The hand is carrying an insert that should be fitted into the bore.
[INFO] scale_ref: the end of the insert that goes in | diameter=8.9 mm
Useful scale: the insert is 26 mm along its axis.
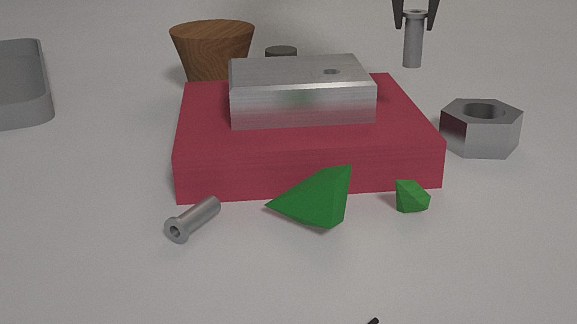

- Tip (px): x=411, y=65
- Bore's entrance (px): x=330, y=71
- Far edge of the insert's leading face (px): x=411, y=63
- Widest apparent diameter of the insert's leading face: 19 px
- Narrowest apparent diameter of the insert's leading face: 5 px
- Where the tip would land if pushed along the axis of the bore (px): x=410, y=77
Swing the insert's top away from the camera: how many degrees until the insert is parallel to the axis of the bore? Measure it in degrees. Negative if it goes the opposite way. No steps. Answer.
0
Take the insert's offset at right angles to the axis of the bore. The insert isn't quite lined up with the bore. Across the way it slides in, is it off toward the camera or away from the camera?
toward
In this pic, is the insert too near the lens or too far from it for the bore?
Too near
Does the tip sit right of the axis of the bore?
Yes
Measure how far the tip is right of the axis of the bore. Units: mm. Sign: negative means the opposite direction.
39.7
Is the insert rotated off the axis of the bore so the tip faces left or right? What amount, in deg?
0 deg
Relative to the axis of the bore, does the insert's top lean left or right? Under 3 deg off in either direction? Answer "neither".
neither
